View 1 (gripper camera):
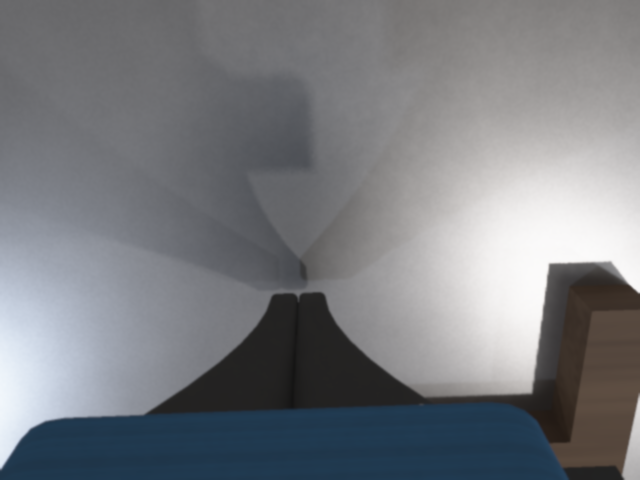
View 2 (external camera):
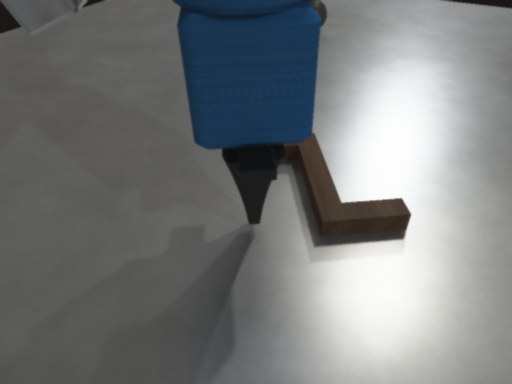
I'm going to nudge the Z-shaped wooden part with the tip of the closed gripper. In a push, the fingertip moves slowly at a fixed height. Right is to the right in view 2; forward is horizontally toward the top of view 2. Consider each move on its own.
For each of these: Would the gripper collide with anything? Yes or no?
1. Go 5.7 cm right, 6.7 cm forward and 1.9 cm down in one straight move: Yes
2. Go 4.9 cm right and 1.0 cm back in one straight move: Yes
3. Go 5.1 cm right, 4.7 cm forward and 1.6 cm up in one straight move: No
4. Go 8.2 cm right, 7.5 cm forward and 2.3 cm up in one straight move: No
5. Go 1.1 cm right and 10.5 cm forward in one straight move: Yes
